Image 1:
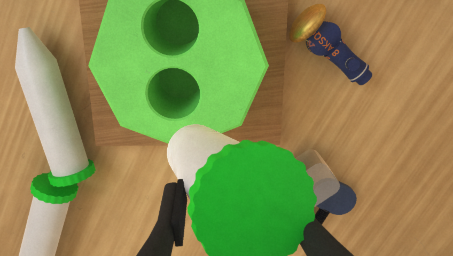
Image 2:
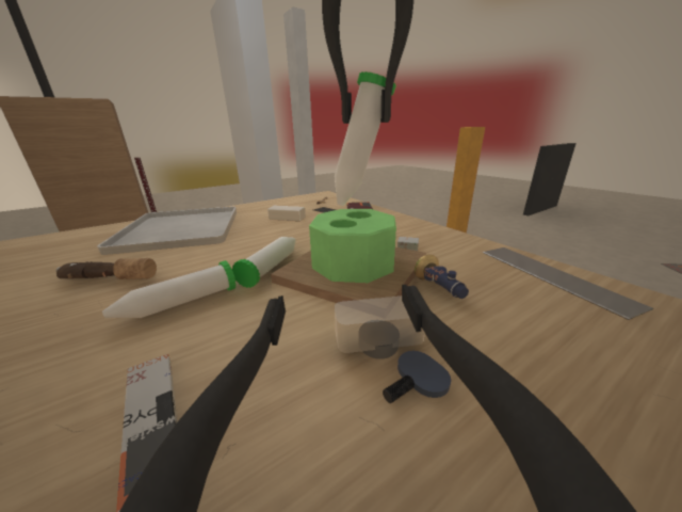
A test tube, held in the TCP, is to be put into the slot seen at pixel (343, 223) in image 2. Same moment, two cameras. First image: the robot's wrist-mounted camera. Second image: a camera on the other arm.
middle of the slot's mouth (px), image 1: x=173, y=94

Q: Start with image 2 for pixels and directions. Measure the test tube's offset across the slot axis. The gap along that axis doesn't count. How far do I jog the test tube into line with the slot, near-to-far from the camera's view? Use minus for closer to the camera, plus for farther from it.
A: +19.3 mm

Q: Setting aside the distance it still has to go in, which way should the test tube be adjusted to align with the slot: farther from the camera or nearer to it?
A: Farther
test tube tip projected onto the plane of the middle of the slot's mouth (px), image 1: x=190, y=128
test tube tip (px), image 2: x=340, y=204
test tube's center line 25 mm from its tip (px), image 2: x=349, y=175
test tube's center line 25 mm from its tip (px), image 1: x=197, y=154

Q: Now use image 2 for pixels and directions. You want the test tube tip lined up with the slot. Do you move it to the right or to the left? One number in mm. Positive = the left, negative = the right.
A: -2.5
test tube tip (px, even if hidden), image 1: x=187, y=144
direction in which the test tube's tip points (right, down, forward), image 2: [-0.29, 0.90, 0.33]
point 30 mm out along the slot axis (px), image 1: x=166, y=112

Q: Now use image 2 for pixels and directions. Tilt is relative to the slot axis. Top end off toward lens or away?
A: away

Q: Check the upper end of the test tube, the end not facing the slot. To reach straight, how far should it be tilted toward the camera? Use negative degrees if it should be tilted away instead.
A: 5°
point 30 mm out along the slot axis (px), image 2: x=343, y=190
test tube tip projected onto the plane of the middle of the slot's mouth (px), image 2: x=341, y=230

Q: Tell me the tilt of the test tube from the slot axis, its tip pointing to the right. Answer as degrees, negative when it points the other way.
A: -18

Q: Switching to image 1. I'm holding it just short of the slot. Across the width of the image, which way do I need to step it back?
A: To the left.

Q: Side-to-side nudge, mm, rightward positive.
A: -12.5 mm
